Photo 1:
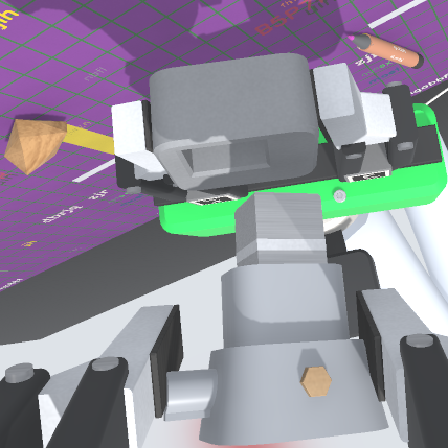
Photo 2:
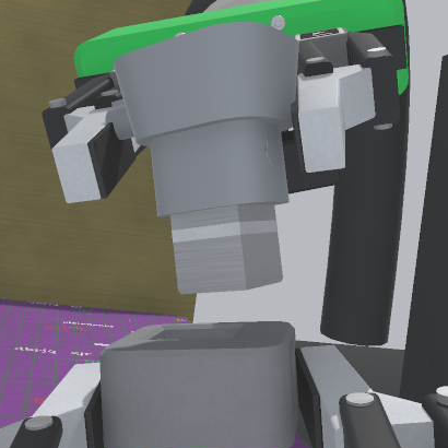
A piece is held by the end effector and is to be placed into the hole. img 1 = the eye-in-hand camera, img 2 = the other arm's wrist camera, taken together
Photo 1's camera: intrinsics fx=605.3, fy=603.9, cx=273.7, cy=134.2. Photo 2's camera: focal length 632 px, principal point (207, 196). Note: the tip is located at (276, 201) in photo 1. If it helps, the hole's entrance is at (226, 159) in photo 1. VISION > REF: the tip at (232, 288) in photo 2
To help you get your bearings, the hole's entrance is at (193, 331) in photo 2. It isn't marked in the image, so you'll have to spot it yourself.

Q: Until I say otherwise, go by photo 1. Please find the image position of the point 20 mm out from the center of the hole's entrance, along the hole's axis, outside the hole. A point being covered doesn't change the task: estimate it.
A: (235, 242)
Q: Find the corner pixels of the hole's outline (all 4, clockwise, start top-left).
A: (180, 152), (263, 141), (267, 166), (193, 176)
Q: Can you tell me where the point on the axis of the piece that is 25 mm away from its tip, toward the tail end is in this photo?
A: (283, 307)
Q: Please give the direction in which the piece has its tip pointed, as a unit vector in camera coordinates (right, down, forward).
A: [-0.07, -0.93, 0.36]
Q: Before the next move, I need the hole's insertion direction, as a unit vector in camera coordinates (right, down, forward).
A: [-0.13, -0.93, 0.36]
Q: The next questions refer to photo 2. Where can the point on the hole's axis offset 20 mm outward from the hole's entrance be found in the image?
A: (189, 242)
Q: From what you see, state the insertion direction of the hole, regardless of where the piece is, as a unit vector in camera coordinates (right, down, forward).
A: [0.05, 1.00, -0.06]
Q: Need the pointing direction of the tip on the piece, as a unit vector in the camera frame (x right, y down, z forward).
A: [0.11, 0.99, -0.08]
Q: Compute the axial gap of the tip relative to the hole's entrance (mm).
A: 10.0
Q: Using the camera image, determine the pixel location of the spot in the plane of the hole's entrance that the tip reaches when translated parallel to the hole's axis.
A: (234, 335)
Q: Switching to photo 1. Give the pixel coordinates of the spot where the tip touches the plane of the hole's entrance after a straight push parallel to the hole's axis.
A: (271, 163)
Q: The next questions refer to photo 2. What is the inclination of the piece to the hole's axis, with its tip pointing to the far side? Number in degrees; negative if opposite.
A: -1
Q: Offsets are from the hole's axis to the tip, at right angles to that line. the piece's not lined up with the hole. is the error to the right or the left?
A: to the right
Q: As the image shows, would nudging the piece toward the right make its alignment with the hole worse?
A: Yes
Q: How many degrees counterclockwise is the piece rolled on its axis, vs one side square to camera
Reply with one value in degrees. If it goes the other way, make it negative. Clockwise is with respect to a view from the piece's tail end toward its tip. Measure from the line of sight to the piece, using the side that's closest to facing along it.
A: -31
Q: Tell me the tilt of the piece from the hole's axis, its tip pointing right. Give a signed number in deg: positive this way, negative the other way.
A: 3
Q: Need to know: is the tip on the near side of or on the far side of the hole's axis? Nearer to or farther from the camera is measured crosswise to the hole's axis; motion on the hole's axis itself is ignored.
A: near side
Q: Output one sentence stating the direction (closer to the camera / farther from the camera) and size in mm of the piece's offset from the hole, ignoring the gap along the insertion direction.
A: The piece is 9.0 mm closer to the camera.
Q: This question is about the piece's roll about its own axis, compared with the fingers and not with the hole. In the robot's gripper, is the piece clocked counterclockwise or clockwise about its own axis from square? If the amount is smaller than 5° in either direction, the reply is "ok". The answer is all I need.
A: clockwise
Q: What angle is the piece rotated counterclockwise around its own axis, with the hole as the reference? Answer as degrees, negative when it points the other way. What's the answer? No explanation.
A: -22
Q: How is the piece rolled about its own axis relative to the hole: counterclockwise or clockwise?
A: clockwise
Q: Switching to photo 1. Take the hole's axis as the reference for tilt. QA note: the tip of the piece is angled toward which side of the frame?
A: Right
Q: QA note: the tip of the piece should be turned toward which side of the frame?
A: Left
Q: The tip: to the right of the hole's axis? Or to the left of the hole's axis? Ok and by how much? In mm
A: 10.7 mm right
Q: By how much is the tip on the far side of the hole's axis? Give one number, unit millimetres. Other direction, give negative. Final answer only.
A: 6.7
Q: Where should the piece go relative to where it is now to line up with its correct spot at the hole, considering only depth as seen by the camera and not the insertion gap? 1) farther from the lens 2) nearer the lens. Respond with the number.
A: 2
